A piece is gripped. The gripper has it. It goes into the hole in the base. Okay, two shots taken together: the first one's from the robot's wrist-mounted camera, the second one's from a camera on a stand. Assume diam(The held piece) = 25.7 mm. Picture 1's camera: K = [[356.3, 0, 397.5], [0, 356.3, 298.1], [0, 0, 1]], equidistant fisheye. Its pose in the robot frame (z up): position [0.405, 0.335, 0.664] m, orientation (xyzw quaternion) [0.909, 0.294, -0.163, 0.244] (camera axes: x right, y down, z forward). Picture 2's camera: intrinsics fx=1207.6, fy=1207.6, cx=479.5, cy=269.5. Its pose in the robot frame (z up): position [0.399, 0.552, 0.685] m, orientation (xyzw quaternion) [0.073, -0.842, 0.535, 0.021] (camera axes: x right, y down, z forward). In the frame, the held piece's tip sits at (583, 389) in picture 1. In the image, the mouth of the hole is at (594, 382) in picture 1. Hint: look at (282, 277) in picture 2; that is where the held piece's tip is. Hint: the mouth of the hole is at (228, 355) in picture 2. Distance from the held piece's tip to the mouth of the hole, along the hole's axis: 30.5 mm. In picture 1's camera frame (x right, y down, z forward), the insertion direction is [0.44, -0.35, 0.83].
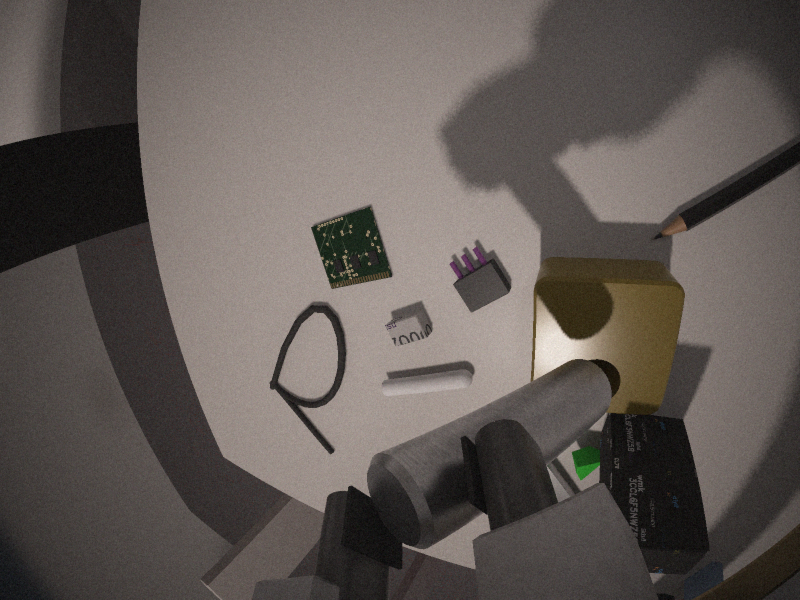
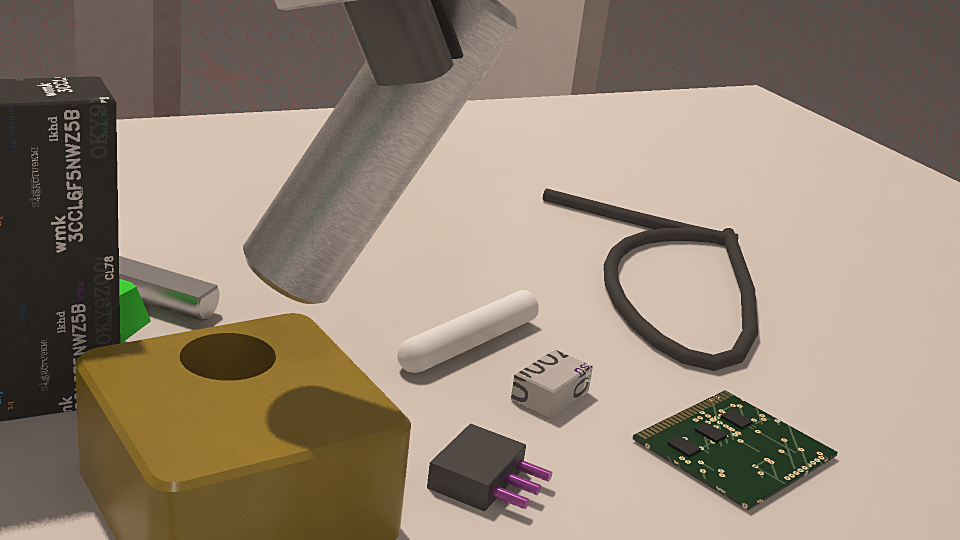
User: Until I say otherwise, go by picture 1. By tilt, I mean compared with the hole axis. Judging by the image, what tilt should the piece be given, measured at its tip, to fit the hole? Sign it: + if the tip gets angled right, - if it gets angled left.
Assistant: -26°
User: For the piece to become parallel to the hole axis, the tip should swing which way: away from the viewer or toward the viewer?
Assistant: toward
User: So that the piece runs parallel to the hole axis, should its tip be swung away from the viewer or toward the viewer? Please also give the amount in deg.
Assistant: 14 degrees toward
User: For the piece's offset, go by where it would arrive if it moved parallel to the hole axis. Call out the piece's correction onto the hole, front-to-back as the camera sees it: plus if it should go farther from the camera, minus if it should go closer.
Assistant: +17.3 mm
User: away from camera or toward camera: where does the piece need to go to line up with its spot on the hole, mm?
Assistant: away from camera, 17.3 mm
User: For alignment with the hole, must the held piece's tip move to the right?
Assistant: yes
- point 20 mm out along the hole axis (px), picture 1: (595, 408)
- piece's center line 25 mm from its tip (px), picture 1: (550, 414)
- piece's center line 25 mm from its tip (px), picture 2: (335, 199)
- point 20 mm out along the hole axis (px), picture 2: (229, 291)
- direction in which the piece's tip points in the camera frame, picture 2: [-0.57, 0.78, 0.24]
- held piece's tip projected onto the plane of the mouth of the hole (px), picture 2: (277, 379)
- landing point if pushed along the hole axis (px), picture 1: (583, 351)
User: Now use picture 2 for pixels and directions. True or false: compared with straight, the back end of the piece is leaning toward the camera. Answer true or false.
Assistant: false
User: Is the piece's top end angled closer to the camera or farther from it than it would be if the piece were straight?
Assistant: It's angled farther from the camera.
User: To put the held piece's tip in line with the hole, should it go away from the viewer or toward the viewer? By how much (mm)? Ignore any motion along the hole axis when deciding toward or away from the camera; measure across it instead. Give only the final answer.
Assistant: 12.0 mm away
